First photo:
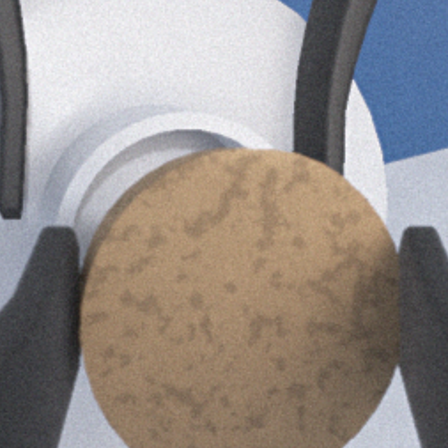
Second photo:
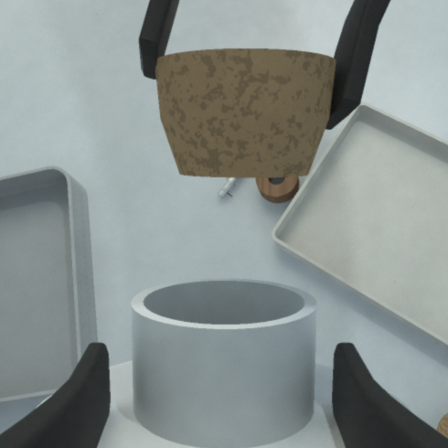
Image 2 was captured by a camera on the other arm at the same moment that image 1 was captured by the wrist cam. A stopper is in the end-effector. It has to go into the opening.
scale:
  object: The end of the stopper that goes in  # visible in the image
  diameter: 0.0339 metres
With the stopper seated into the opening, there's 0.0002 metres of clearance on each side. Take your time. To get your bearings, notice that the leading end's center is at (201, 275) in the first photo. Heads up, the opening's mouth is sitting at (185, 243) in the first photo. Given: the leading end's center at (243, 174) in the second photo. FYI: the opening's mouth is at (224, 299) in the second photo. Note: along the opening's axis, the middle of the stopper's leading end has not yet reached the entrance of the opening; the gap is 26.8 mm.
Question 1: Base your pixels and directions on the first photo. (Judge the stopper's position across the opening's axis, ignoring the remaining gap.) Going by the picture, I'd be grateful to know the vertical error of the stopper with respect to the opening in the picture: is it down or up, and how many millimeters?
Up, 0.9 mm

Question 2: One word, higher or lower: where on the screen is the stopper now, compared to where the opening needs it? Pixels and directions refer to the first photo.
higher

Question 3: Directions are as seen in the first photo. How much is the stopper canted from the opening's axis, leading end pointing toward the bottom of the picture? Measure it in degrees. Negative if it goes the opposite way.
0
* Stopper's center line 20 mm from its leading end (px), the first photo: (244, 313)
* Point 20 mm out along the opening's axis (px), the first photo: (218, 270)
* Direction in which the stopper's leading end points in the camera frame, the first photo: [-0.26, 0.02, 0.97]
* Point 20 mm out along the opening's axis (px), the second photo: (224, 206)
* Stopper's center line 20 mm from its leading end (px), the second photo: (244, 74)
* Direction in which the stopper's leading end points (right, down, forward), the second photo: [0.00, 0.99, 0.14]
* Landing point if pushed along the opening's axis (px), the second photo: (242, 300)
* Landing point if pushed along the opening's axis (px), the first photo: (159, 239)

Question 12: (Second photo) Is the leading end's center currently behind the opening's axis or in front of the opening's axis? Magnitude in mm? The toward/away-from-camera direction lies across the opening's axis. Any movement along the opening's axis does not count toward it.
In front, 0.6 mm
